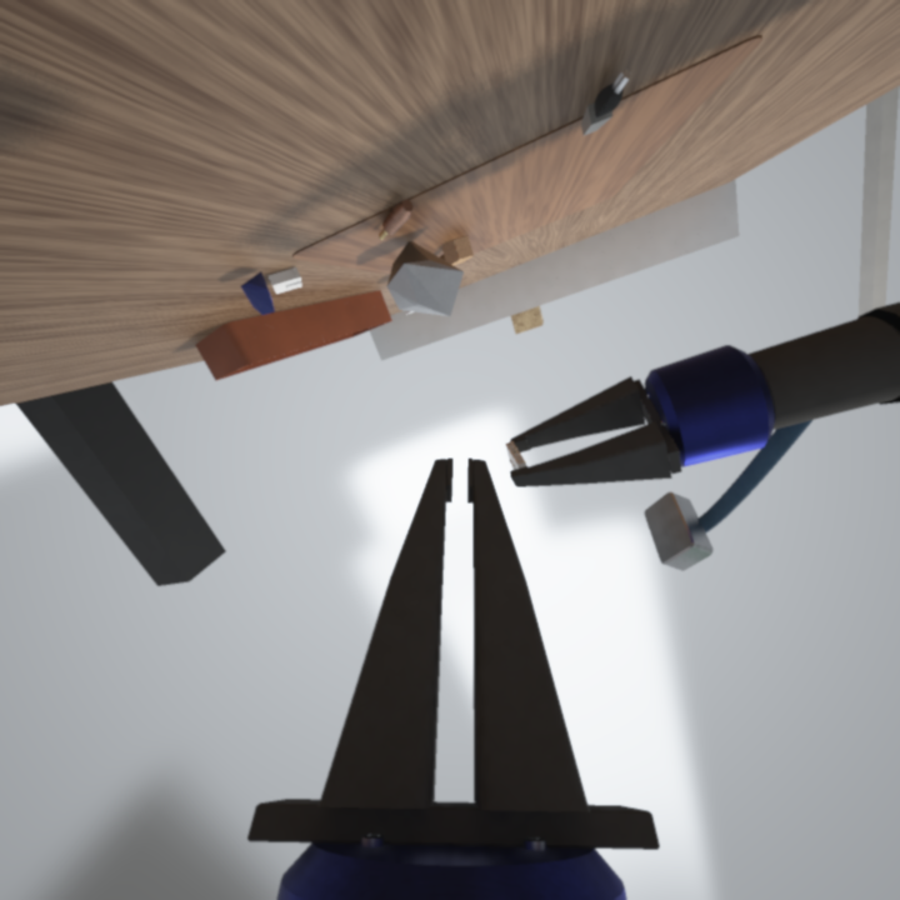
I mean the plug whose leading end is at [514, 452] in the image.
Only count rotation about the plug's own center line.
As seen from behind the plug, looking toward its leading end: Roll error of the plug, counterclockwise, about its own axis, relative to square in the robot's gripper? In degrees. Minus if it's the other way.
-19

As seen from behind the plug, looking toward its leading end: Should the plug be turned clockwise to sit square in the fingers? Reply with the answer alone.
No

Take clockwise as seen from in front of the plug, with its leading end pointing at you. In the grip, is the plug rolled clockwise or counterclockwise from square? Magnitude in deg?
Counterclockwise, 19°
